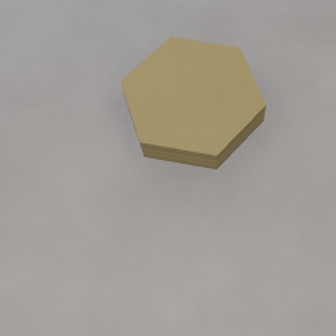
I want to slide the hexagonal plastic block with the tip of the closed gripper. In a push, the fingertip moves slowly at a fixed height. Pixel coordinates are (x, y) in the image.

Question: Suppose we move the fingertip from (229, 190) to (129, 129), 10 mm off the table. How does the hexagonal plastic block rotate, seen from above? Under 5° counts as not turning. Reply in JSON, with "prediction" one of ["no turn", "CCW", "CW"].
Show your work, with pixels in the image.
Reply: In the image, it goes mostly left.
The center of mass is at (193, 101).
The push's line passes below the center of mass.
Pushing left, below the center of mass, turns it clockwise.
Answer: {"prediction": "CW"}
